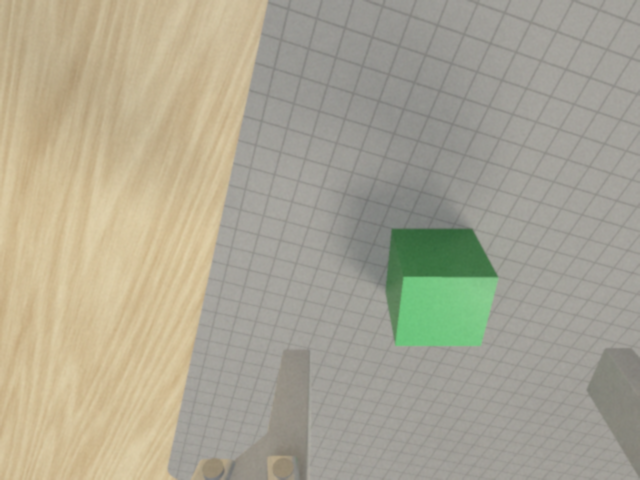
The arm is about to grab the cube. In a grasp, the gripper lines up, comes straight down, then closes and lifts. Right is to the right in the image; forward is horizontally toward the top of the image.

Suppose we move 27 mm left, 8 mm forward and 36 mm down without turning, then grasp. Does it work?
No.
